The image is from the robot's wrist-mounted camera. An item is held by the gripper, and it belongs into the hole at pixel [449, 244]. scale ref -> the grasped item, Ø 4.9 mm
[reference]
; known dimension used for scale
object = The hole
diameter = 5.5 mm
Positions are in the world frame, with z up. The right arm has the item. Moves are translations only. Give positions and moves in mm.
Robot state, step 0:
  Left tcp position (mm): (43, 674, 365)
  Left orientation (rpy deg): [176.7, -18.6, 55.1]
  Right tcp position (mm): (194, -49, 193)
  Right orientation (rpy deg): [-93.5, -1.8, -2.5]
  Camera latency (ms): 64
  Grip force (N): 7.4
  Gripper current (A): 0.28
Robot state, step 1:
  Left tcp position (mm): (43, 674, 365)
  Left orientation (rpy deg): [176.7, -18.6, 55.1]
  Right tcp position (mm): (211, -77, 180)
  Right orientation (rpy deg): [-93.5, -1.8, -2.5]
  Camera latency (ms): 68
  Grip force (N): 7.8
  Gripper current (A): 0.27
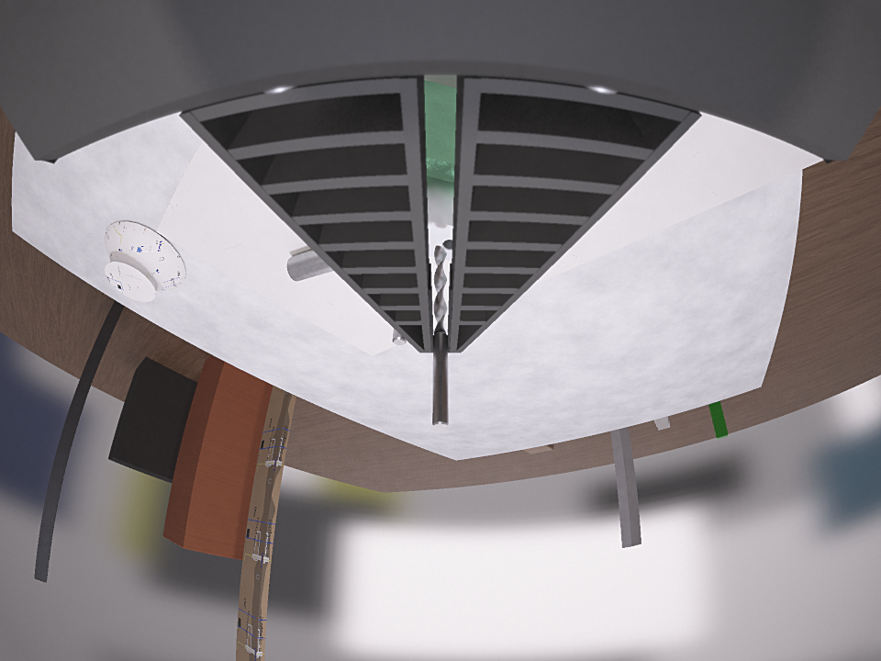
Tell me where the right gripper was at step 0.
(194, -49, 193)
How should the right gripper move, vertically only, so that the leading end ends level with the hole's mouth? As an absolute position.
(211, -77, 168)
